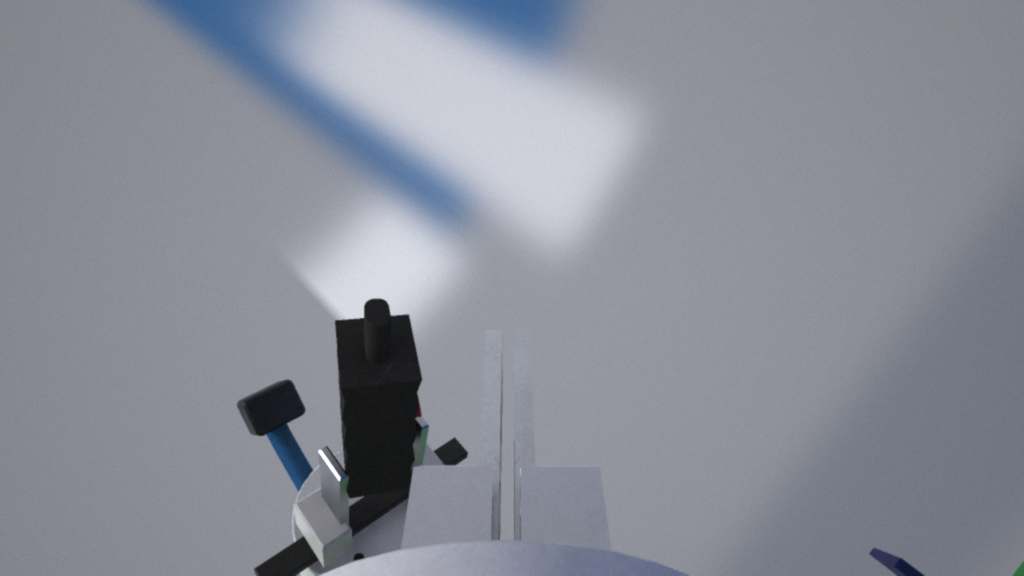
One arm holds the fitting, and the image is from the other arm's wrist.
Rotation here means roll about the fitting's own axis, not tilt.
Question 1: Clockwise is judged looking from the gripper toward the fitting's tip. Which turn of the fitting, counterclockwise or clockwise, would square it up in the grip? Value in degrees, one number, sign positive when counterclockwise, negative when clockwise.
-27
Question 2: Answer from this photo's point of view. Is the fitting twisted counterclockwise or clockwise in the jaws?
clockwise
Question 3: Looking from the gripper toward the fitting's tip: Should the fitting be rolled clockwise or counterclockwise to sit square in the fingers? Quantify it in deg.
clockwise, 27 degrees
